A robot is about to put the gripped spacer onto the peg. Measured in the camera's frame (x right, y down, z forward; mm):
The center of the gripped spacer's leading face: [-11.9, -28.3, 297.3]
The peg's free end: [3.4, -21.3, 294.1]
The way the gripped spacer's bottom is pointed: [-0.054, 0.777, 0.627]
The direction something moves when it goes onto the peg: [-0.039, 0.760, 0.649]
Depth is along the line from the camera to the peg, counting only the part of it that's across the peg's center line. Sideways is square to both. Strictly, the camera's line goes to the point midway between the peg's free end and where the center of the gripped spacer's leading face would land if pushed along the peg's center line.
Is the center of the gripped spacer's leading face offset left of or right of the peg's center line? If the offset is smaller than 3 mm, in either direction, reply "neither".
left
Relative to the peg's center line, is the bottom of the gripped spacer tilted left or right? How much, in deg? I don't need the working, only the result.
1° left
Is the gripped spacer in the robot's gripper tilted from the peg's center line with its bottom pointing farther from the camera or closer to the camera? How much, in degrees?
2° closer
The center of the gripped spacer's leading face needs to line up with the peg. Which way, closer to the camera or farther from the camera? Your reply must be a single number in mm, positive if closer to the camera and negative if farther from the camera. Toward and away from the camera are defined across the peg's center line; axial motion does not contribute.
7
